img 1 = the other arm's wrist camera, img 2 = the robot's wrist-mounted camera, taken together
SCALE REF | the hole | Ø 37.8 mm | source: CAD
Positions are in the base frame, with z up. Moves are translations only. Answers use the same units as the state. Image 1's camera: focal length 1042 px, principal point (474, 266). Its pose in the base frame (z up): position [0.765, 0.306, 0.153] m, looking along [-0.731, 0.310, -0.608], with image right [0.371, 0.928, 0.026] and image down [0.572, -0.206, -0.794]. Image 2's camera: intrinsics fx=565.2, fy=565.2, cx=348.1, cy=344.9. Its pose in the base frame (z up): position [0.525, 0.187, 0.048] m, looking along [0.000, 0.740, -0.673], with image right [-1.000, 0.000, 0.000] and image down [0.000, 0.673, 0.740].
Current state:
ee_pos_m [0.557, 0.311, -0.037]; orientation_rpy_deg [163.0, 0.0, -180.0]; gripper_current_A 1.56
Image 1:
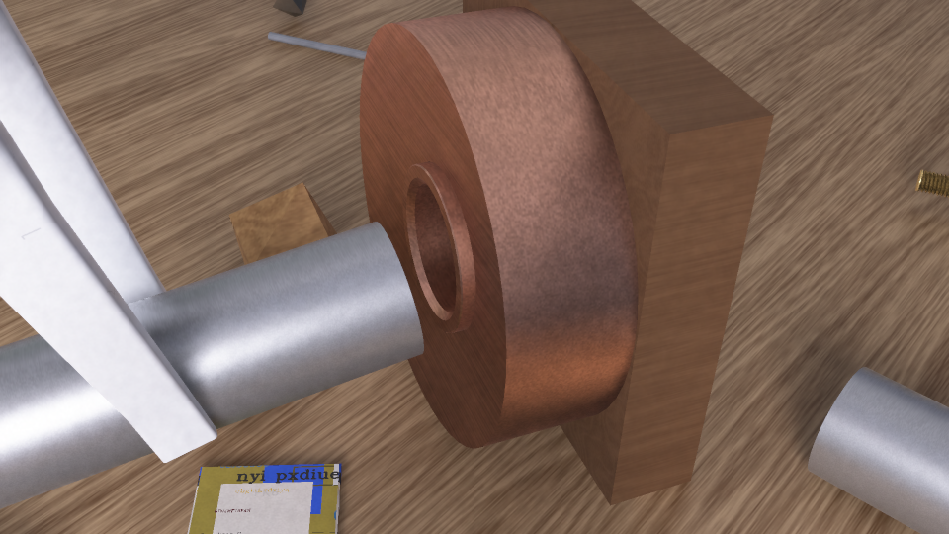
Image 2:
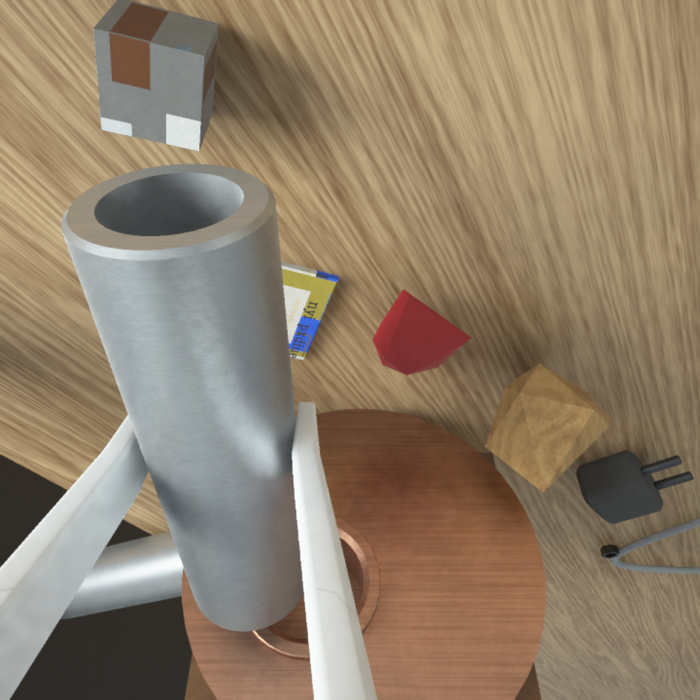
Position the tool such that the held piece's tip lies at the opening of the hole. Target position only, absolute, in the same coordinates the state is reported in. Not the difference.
[0.539, 0.327, -0.041]
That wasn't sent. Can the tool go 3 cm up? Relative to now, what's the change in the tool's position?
[0.000, 0.000, 0.030]
